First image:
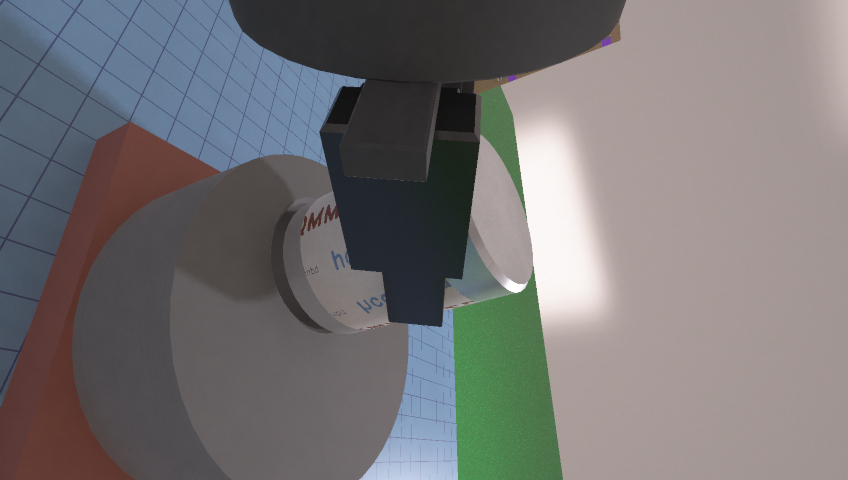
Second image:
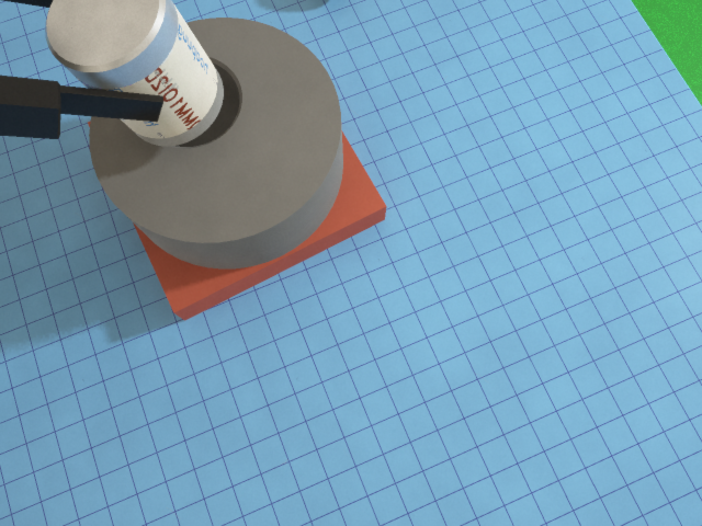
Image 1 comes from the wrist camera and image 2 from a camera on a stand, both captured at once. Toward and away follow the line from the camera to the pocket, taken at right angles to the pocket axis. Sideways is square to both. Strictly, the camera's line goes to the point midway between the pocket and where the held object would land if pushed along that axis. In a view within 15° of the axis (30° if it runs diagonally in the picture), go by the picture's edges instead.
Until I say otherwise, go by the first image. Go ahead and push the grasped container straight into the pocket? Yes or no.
No. Tilt the grasped container's tail end 6° down in the image and 6° away from the camera, pivoting on its leading end. Move the grasped container 0.3 cm up in the image and 0.9 cm away from the camera. Then guide it straight in.
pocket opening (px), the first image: [323, 263]
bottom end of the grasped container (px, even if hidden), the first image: [336, 266]
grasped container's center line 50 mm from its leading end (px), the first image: [434, 230]
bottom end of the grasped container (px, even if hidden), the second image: [176, 101]
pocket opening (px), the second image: [189, 100]
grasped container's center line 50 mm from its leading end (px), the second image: [131, 47]
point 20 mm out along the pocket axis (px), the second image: [179, 81]
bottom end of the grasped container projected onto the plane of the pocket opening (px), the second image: [182, 113]
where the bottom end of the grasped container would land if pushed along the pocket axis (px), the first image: [311, 272]
